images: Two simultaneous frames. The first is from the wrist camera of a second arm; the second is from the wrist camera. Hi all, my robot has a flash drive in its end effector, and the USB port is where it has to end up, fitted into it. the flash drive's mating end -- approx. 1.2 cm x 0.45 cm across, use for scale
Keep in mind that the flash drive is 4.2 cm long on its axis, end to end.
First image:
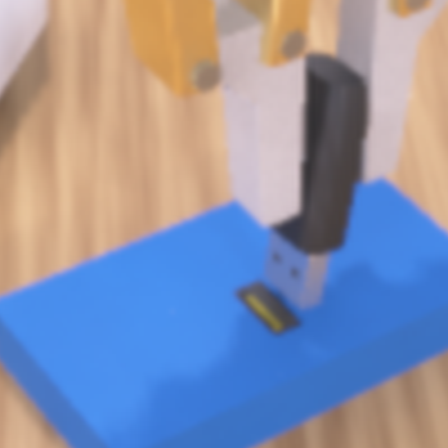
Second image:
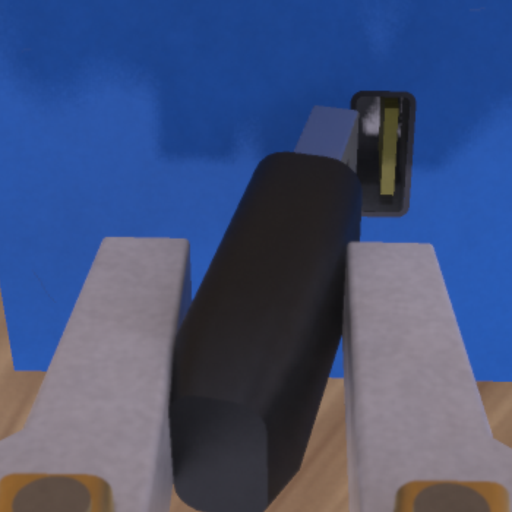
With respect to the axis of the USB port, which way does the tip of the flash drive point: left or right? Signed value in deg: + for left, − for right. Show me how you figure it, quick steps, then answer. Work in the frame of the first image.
Tip at [291, 290]
30 mm back along its center line: [318, 137]
If it were straight, that would be at [299, 153]
The difference has a component of 17.9 px right
At about 6.03 px/mm, that's 17.9 / 6.03 = 3.0 mm
Its back end leans asin(3.0 / 30) = 6° that way, so its tip points left
Answer: 6
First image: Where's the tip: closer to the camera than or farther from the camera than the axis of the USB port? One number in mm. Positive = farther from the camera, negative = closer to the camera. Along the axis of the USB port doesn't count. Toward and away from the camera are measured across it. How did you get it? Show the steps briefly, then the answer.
The first image: tip at [291, 290], USB port at [267, 307]
The second image: tip at [334, 160], USB port at [380, 156]
Let g be the gap along the axis, d the offset away from the first image's camera, and s the offset to the right in the first image
s ≈ 4.0 mm
In the first image it looks 3.3 mm out along the axis: 0.73 g + 0.68 d - 0.01 s = 3.3
In the second image it looks -4.6 mm across the axis (right is positive): -0.68 d - 0.73 s = -4.6
Solving: g = 2.3 mm, d = 2.5 mm
Answer: 2.5
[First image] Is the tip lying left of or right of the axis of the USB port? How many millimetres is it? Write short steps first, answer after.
Tip at [291, 290], USB port at [267, 307]
Gap along the axis ≈ 2.3 mm
Pushed straight in, it lands at [290, 299]
Its miss has a component of 22.1 px right
Scale that way ≈ 5.54 px/mm
Offset = 22.1 / 5.54 = 4.0 mm
Answer: 4.0 mm right
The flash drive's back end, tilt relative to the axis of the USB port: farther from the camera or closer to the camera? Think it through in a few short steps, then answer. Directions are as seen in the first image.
If it were straight, the flash drive would be seen about 48° from end-on
It's seen about 59° from end-on
Its back end leans 59 - 48 = 11° farther from the camera, so its tip points closer to the camera
Answer: farther
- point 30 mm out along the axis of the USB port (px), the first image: [274, 172]
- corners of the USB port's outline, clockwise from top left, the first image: [235, 292], [259, 282], [300, 322], [276, 333]
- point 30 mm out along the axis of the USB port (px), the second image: [389, 324]
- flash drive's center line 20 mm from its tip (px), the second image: [288, 280]
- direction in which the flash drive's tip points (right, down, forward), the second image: [0.22, -0.65, 0.73]
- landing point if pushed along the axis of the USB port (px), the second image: [334, 150]
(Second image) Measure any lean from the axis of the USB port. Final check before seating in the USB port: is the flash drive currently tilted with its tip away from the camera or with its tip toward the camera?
It is tilted with its tip 5° toward the camera.
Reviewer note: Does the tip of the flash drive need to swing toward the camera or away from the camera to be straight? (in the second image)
The tip needs to swing 5° away from the camera.
